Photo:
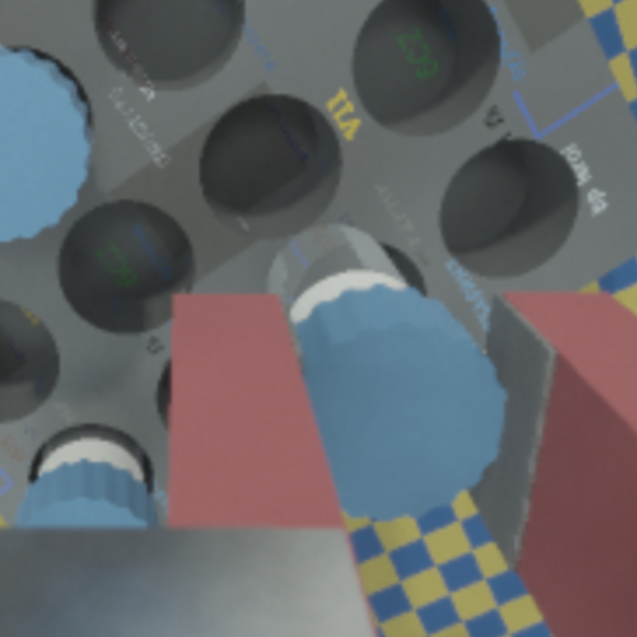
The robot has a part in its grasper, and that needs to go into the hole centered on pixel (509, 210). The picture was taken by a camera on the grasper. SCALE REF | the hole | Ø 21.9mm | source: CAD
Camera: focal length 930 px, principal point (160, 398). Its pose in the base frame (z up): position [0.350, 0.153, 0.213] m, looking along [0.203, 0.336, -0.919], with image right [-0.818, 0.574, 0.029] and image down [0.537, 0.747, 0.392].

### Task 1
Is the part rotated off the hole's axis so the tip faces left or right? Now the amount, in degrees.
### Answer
3 degrees right
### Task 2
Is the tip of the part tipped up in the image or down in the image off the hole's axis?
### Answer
up
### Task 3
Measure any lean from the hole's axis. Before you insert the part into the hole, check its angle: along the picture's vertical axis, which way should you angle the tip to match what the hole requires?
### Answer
Down
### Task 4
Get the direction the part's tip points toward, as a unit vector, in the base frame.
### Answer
[-0.06, 0.00, -1.00]
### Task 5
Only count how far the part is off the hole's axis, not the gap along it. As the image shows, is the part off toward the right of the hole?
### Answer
No
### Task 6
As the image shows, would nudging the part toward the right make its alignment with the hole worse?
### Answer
No
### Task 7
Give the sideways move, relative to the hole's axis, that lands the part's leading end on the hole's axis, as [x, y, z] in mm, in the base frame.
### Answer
[-29.4, 10.6, 0.0]
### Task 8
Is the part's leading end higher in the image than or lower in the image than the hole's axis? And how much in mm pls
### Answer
8 mm lower
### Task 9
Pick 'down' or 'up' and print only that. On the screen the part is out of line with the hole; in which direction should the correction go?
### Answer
up
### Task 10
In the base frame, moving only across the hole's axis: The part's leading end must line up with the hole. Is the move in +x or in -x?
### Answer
-x
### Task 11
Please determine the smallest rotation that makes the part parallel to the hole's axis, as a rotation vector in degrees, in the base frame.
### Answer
[0, -3, 0]
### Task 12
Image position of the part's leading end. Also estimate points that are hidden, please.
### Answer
(328, 283)
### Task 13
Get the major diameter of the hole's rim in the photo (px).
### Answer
150
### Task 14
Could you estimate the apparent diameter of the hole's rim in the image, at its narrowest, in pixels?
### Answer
128
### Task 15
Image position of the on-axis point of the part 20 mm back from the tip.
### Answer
(350, 332)
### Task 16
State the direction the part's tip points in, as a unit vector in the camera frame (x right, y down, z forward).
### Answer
[0.02, -0.43, 0.90]
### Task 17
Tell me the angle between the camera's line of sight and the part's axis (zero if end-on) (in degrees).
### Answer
20
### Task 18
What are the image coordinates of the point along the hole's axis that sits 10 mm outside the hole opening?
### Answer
(534, 224)
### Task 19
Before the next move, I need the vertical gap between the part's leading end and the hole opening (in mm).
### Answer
12
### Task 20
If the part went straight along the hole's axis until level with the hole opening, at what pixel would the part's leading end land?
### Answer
(314, 263)
